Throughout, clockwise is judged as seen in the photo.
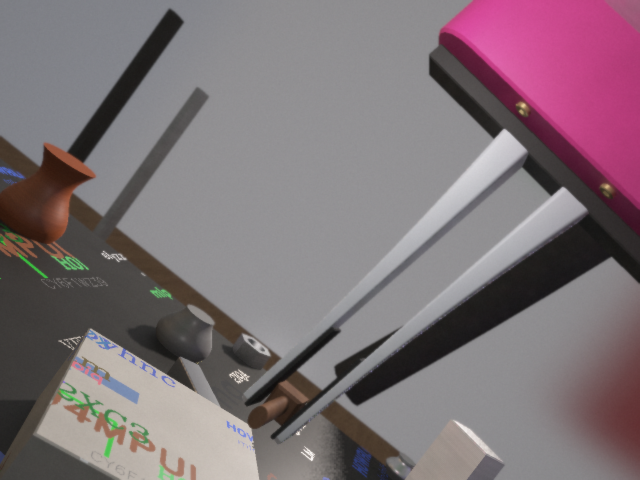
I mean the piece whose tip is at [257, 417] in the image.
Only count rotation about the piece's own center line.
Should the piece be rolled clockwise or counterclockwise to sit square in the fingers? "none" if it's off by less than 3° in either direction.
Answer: Clockwise
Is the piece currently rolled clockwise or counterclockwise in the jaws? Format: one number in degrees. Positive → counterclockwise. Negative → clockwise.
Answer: 11
